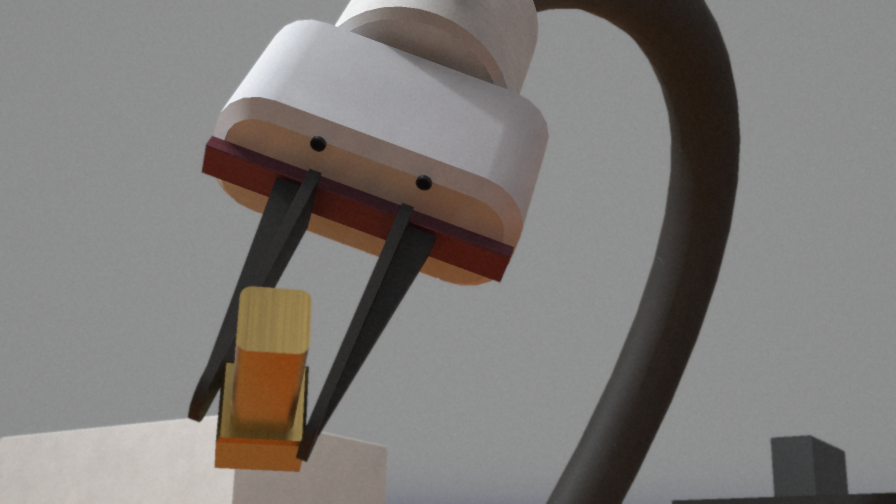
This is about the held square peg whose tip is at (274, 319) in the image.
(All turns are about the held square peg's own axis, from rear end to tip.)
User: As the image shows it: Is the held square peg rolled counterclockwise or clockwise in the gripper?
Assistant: counterclockwise
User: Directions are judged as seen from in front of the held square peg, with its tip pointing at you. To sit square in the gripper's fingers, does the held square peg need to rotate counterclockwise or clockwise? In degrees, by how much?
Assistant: clockwise, 18°
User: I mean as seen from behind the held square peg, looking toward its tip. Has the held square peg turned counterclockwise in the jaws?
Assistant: no
